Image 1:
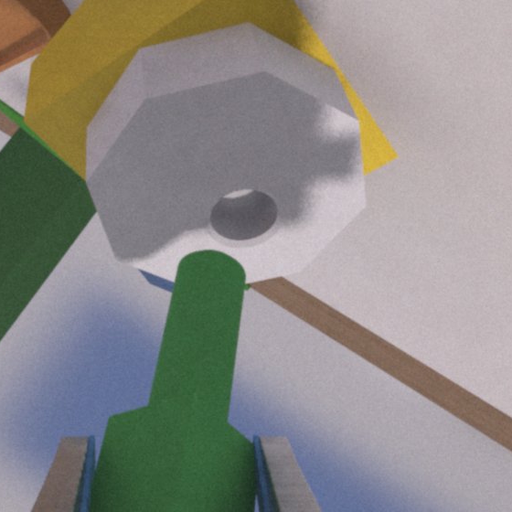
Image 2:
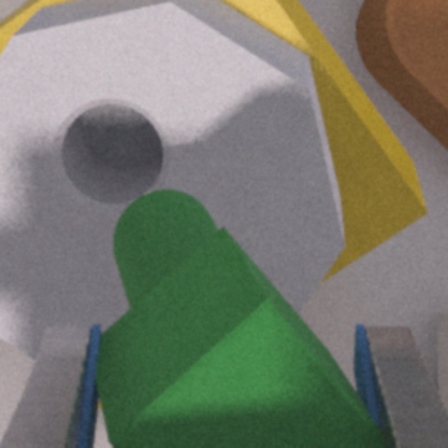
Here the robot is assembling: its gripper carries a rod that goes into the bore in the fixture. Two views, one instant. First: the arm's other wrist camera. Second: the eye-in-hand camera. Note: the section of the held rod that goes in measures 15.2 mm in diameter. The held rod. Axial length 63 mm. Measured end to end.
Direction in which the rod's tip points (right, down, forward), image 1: [0.18, -0.66, 0.73]
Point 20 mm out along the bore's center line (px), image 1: (258, 278)
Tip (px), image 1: (212, 266)
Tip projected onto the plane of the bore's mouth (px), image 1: (202, 206)

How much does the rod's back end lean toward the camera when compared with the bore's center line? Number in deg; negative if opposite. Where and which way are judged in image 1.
-1

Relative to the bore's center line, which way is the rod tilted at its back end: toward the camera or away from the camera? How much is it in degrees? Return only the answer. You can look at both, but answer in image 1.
1 degree away
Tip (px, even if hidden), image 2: (162, 236)
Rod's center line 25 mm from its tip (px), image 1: (196, 362)

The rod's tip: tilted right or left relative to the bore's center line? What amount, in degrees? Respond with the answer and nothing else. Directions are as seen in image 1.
15 degrees right

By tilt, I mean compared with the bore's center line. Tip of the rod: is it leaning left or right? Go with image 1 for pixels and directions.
Right.
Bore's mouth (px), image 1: (244, 219)
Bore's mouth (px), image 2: (111, 156)
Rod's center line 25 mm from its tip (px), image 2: (190, 299)
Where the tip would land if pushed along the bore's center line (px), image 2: (176, 188)
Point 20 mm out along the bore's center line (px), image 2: (90, 201)

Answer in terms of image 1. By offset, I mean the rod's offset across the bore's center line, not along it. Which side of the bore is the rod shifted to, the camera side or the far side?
The camera side, 7.0 mm.
